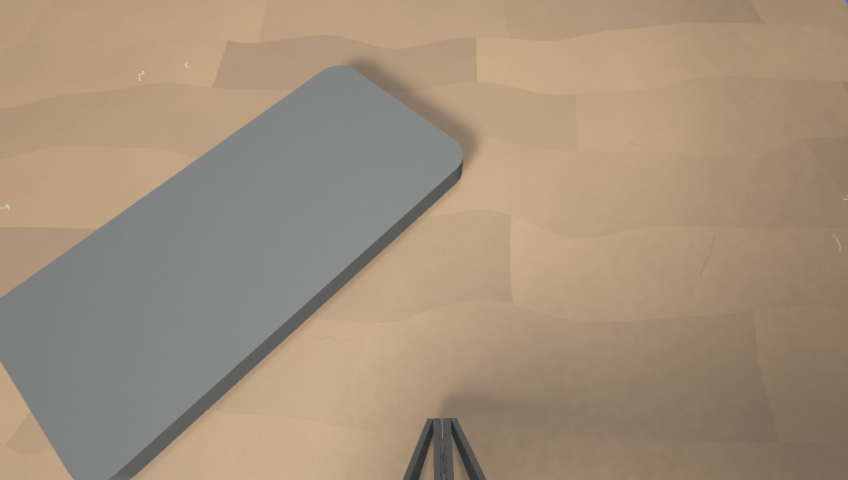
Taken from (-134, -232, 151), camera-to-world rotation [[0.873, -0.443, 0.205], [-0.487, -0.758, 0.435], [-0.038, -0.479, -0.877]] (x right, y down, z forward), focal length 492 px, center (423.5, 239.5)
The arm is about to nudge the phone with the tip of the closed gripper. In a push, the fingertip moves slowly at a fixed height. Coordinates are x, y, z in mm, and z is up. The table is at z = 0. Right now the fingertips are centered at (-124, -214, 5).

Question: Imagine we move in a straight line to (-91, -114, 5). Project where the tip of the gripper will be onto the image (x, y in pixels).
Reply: (387, 139)

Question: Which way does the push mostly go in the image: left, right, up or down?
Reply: up

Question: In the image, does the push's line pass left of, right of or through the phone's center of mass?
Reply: Right of it

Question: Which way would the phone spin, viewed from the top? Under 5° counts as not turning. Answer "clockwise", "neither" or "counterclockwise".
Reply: counterclockwise

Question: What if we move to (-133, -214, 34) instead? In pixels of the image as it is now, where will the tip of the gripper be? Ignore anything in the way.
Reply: (408, 425)
